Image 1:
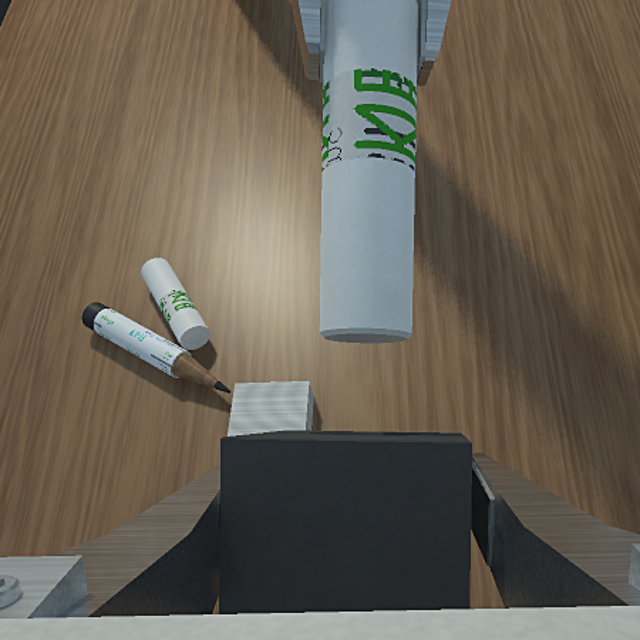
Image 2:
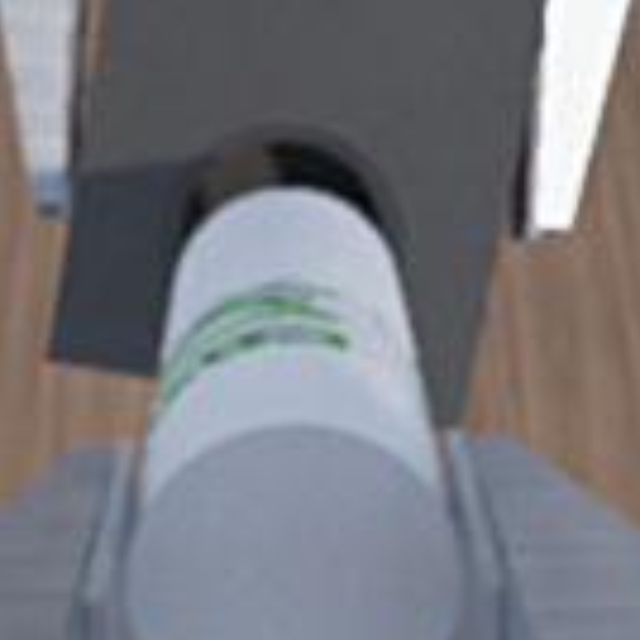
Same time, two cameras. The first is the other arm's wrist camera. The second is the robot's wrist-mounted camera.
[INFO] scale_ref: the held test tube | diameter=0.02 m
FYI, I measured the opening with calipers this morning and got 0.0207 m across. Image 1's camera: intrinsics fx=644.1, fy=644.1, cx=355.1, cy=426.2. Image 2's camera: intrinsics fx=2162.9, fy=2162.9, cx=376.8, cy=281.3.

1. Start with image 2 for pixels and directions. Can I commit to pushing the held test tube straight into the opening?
Yes. It's lined up and straight, so guide it straight in.
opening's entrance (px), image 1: (365, 433)
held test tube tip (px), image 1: (365, 338)
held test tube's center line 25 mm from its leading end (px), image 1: (367, 222)
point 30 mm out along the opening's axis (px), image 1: (367, 295)
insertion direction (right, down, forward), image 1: [-0.01, 1.00, 0.02]
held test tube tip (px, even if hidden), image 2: (286, 295)
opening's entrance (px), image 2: (281, 244)
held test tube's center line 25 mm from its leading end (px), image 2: (288, 372)
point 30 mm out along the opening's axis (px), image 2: (284, 321)
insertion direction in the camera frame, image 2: [-0.05, -0.24, 0.97]
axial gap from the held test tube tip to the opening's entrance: 20.6 mm
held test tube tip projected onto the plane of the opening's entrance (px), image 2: (284, 245)
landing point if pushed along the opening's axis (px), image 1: (364, 433)
